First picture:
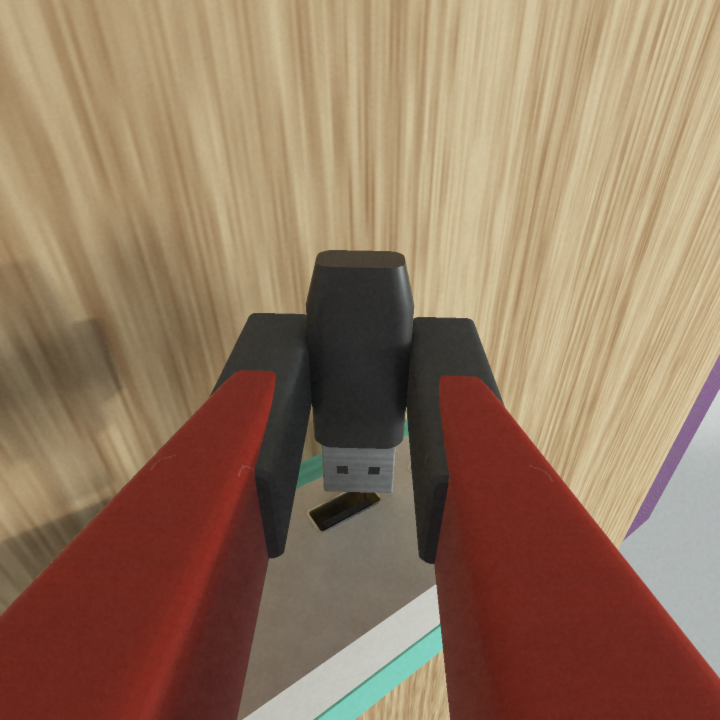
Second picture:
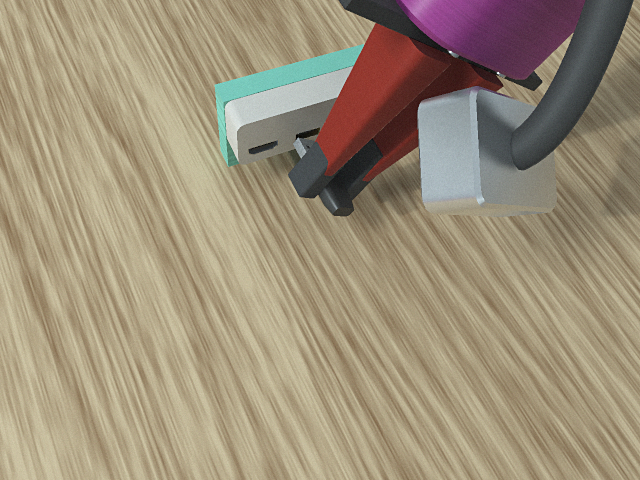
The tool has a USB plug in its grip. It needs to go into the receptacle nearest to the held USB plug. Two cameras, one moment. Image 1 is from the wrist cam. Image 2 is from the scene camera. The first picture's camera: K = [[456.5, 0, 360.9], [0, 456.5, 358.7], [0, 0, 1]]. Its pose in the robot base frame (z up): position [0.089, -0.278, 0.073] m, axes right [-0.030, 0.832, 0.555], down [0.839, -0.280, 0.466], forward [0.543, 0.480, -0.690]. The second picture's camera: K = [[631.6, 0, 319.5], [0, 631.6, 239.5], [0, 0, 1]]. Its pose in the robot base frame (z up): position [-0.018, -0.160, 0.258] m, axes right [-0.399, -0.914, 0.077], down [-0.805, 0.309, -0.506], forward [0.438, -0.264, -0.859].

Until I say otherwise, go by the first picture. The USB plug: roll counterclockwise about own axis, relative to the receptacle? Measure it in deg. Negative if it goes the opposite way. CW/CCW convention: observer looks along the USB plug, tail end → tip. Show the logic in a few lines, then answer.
Across its tip, its midline runs from [324, 482] to [392, 484]
Matched to the receptacle, that would run from [329, 497] to [385, 469]
So it's rolled about 35° clockwise
Answer: -35
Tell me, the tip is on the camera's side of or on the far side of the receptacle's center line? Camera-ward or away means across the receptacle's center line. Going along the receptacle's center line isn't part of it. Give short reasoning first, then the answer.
The first picture: tip at [358, 483], receptacle at [345, 506]
The second picture: tip at [304, 142], receptacle at [307, 134]
Let g be the gap along the axis, d the offset away from the first picture's camera, and s the offset to the right in the first picture
s ≈ 2.4 mm
In the first picture it looks 3.9 mm out along the axis: 0.62 g + 0.78 d - 0.02 s = 3.9
In the second picture it looks -3.2 mm across the axis (right is positive): -0.81 d - 0.58 s = -3.2
Solving: g = 3.6 mm, d = 2.2 mm
Answer: Far side
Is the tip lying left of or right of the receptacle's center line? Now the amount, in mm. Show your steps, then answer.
Tip at [358, 483], receptacle at [345, 506]
Gap along the axis ≈ 3.5 mm
Pushed straight in, it lands at [358, 496]
Its miss has a component of 13.3 px right
Scale that way ≈ 5.53 px/mm
Offset = 13.3 / 5.53 = 2.4 mm
Answer: Right, 2.4 mm
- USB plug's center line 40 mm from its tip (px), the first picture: [360, 273]
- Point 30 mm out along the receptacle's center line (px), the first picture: [343, 368]
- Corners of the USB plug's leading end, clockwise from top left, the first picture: [326, 472], [391, 474], [392, 494], [323, 492]
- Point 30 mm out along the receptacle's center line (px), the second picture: [335, 182]
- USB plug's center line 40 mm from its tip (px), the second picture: [341, 208]
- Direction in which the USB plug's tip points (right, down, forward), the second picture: [-0.42, -0.80, 0.43]
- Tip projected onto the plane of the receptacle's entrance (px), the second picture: [301, 136]
